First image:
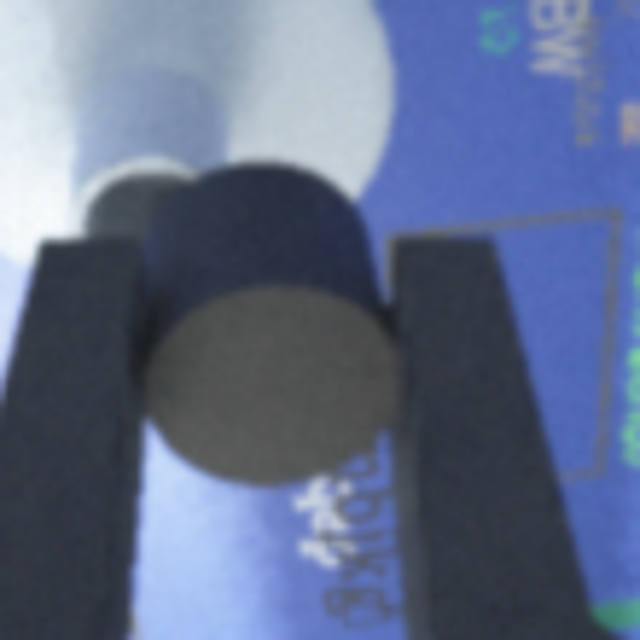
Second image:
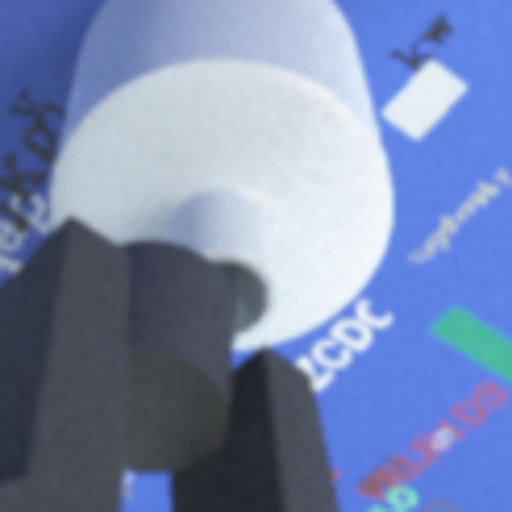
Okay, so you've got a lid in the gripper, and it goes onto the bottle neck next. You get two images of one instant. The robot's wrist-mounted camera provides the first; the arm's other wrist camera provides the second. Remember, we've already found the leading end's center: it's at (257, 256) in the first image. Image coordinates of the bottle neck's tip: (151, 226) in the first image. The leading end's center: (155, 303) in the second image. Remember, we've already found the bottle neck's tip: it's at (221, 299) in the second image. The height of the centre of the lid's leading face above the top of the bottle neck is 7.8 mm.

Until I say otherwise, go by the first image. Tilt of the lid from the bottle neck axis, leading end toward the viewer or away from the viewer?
Away
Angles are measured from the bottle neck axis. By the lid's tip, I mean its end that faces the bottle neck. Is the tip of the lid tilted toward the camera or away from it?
away
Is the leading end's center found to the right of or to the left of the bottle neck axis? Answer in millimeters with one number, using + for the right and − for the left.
9.8
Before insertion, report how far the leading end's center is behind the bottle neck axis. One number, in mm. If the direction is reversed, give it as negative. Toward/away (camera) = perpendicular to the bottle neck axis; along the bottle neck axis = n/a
-1.9
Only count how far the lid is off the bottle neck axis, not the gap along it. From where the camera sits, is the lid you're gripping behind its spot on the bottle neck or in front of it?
In front
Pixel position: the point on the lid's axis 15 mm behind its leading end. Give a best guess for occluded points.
(269, 355)
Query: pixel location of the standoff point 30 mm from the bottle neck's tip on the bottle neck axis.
(152, 451)
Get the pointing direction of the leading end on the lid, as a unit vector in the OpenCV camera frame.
[-0.10, -0.56, 0.82]
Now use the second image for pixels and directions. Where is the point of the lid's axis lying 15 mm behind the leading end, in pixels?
(142, 384)
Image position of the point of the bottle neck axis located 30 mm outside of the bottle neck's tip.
(223, 452)
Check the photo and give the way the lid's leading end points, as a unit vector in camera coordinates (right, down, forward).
[0.08, -0.64, 0.76]
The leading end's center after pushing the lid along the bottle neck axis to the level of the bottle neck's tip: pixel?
(157, 269)
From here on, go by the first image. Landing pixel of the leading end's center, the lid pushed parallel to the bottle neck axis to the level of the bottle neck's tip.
(253, 206)
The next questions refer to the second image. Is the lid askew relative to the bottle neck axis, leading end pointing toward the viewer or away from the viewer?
Toward
